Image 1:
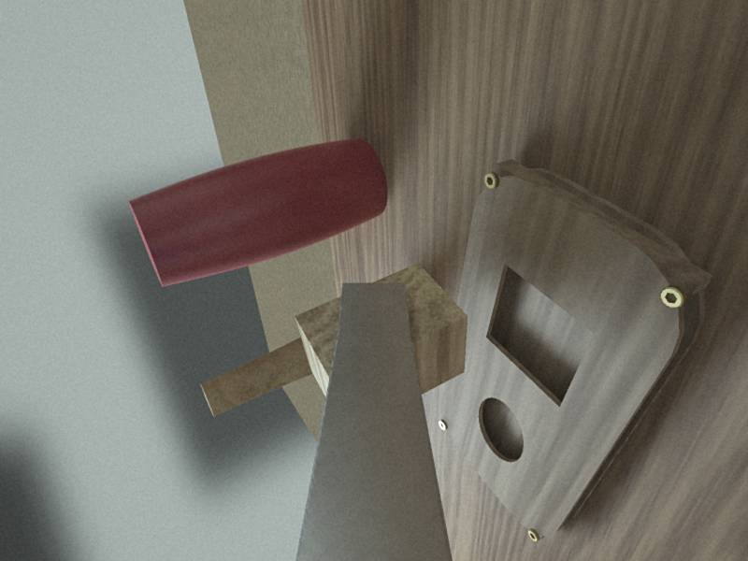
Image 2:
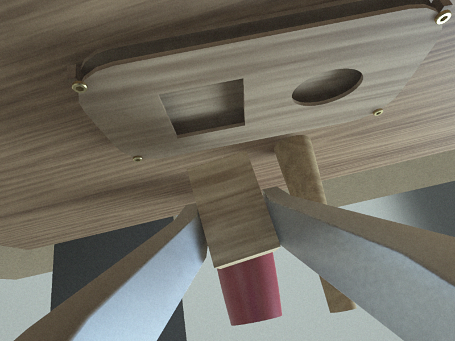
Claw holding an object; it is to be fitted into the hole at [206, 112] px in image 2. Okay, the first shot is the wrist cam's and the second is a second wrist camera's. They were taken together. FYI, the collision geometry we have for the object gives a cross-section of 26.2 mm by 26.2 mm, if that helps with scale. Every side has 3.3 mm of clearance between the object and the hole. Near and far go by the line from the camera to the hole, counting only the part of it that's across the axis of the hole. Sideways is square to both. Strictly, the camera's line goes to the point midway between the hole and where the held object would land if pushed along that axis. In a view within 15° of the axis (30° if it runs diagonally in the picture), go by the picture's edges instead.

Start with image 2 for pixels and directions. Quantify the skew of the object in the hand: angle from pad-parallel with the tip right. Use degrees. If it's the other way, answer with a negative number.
-6
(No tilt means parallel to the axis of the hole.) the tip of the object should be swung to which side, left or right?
right
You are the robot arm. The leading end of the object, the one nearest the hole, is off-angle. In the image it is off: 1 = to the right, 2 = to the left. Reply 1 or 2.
2
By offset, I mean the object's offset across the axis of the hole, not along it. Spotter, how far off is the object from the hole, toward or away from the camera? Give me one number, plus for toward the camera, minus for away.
-20.5 mm
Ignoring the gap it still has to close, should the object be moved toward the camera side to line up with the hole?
Yes
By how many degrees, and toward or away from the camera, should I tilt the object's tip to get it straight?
4 degrees, away from the camera.
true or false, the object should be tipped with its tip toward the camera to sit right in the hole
false
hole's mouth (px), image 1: [532, 335]
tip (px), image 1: [441, 317]
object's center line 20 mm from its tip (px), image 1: [384, 344]
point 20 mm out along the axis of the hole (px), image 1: [481, 363]
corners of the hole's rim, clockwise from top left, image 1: [504, 263], [594, 333], [559, 407], [486, 337]
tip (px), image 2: [219, 169]
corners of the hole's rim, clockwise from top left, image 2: [157, 94], [243, 78], [245, 125], [177, 138]
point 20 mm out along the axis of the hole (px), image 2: [214, 153]
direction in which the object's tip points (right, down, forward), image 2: [-0.29, -0.90, 0.33]
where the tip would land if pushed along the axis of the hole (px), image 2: [213, 136]
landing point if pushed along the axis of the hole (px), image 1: [485, 296]
